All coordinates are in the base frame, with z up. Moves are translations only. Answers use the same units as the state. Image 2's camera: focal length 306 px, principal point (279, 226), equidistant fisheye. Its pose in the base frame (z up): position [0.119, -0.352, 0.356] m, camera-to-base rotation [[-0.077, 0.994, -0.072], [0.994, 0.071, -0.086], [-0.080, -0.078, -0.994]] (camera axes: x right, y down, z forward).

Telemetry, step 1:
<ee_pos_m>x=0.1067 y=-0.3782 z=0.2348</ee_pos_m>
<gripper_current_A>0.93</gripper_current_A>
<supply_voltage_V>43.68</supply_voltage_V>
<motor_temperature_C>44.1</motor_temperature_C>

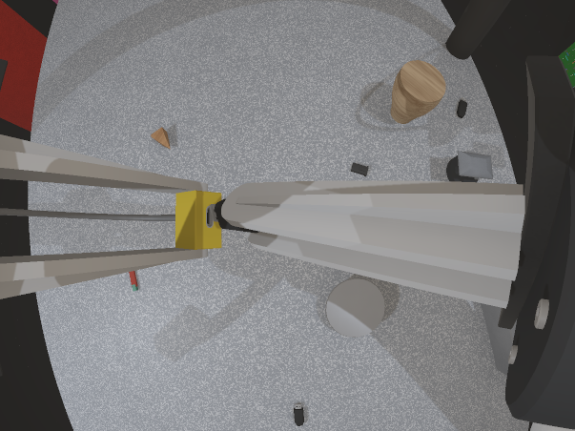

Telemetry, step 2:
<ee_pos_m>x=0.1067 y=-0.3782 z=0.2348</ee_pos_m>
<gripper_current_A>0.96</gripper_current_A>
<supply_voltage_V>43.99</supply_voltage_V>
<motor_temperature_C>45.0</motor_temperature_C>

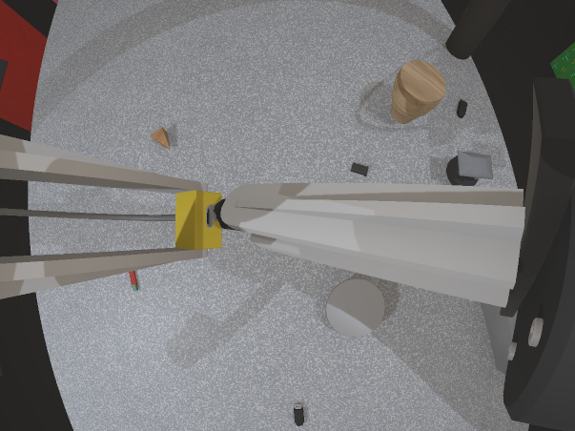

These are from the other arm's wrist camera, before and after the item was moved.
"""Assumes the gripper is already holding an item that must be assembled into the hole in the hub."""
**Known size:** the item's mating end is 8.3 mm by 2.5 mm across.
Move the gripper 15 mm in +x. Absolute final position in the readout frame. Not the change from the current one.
x=0.1217 y=-0.3782 z=0.2348
